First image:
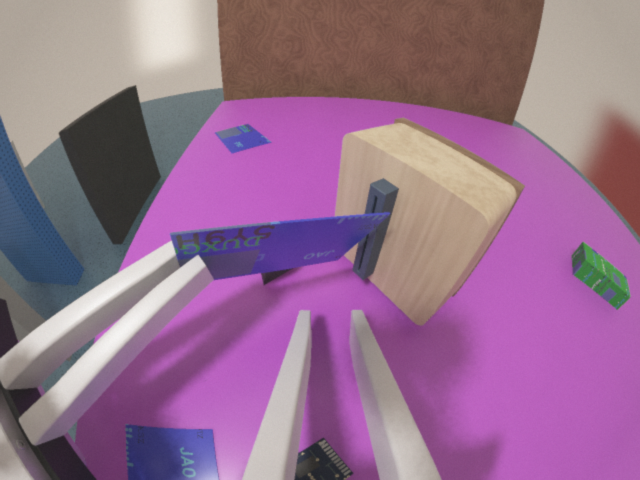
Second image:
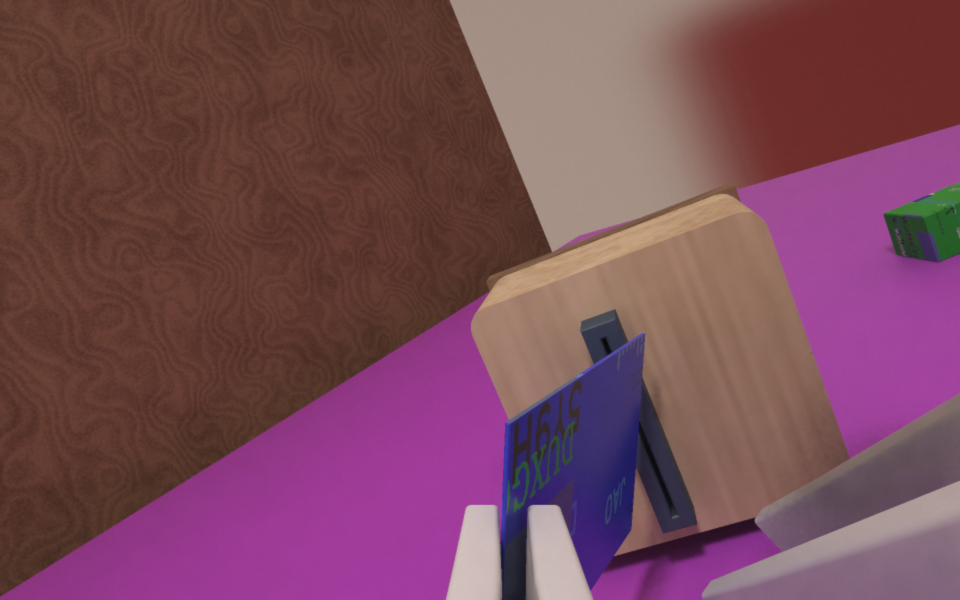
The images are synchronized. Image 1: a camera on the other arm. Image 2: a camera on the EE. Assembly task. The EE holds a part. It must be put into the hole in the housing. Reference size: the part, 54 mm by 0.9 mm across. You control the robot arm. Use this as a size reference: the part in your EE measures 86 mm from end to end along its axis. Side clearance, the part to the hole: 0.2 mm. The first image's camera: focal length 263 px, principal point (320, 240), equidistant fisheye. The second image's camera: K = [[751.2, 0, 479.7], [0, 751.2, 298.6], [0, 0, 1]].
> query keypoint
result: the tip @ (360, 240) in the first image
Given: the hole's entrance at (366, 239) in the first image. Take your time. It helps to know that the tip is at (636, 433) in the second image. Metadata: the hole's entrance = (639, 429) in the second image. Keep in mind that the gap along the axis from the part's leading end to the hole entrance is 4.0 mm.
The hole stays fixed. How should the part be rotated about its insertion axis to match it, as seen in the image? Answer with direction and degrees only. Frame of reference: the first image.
counterclockwise 24 degrees

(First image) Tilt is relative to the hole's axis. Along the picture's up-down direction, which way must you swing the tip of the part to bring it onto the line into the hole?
Upward

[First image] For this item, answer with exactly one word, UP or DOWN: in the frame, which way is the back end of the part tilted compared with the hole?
UP

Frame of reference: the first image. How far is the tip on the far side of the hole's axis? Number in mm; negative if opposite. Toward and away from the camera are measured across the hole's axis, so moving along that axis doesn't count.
-0.6

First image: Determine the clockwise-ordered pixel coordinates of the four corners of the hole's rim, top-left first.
(374, 197), (376, 199), (359, 270), (357, 269)

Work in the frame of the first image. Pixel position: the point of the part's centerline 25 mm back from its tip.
(316, 246)

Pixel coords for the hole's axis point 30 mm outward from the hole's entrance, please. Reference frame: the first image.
(319, 265)

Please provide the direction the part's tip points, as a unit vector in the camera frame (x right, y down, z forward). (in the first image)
[0.89, -0.11, 0.45]

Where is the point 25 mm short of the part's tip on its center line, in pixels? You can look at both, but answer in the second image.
(609, 463)

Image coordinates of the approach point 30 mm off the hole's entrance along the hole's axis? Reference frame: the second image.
(644, 482)

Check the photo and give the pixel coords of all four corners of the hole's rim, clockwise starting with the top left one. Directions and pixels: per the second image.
(602, 343), (607, 341), (676, 512), (671, 514)

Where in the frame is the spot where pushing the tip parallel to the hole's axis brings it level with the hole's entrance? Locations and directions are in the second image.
(636, 427)

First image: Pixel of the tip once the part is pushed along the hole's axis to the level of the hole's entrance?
(365, 236)
